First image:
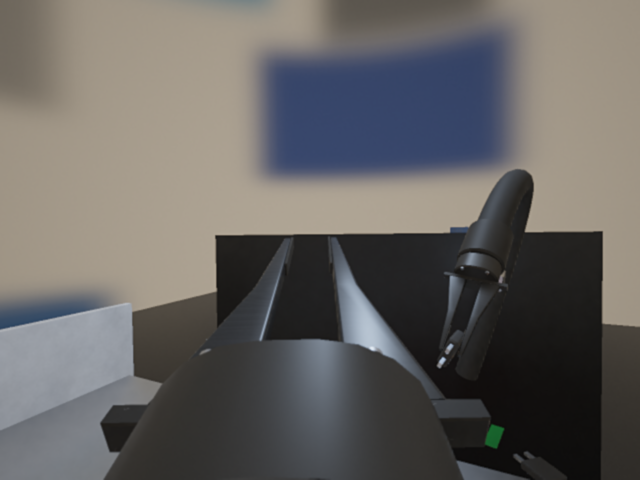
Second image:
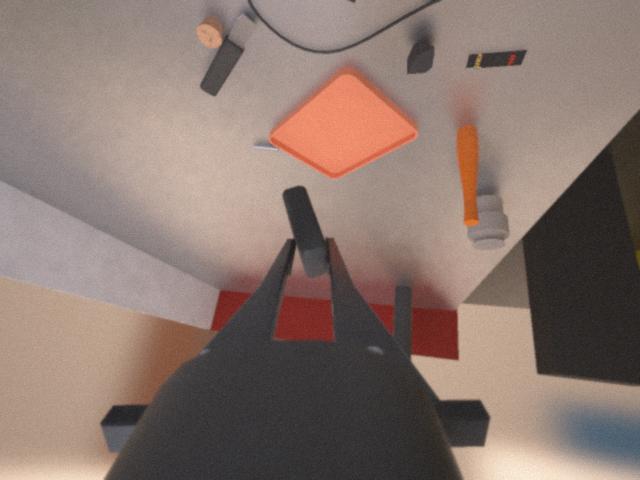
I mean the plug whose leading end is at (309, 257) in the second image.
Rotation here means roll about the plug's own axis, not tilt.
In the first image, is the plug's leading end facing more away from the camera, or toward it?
toward

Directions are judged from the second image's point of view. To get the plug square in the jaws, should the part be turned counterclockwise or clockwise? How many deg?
clockwise, 18°

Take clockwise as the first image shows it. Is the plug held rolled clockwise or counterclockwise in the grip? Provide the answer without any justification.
clockwise

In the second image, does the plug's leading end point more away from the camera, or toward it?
away
